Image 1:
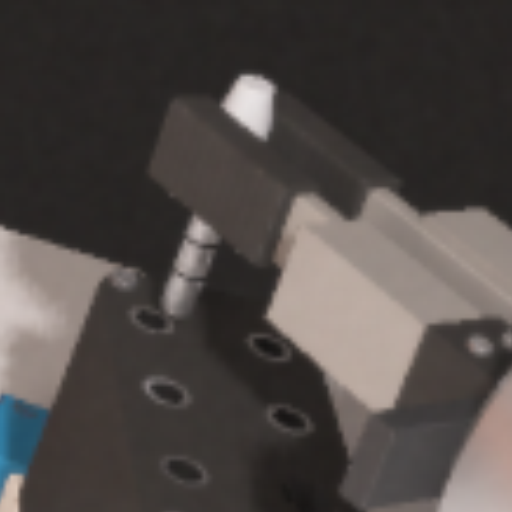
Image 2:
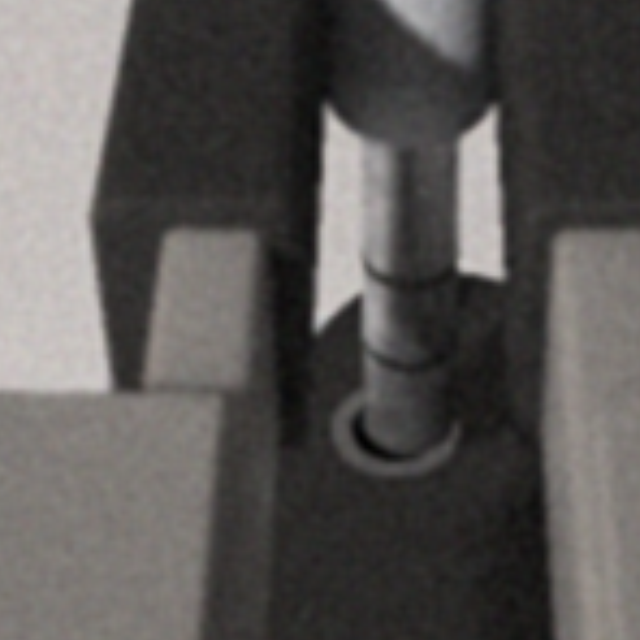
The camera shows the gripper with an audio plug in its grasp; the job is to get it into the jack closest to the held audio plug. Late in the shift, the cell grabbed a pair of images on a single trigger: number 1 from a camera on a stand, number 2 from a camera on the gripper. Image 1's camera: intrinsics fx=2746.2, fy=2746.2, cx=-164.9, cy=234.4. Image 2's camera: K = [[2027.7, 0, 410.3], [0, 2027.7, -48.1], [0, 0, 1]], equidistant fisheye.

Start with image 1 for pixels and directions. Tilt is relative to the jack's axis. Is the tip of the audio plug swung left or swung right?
It's swung right.

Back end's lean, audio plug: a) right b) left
b

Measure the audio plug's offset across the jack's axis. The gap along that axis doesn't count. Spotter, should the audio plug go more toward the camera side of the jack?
No

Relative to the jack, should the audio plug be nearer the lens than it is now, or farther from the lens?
Farther

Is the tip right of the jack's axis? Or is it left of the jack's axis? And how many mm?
Right, 4 mm

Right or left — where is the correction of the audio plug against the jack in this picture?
Left

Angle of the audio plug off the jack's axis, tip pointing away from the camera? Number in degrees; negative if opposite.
-2
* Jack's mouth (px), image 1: (151, 320)
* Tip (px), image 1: (174, 313)
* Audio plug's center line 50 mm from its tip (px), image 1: (255, 86)
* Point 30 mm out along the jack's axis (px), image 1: (202, 192)
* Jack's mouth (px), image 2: (395, 428)
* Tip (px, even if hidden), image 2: (410, 429)
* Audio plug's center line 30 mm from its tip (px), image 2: (410, 95)
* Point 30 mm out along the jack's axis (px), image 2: (393, 122)
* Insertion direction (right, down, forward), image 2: [0.00, 0.81, 0.59]
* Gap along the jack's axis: 4 mm
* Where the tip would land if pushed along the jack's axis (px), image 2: (410, 469)
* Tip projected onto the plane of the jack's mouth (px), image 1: (167, 331)

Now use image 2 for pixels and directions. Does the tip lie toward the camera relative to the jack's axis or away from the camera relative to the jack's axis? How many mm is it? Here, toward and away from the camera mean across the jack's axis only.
Toward, 4 mm
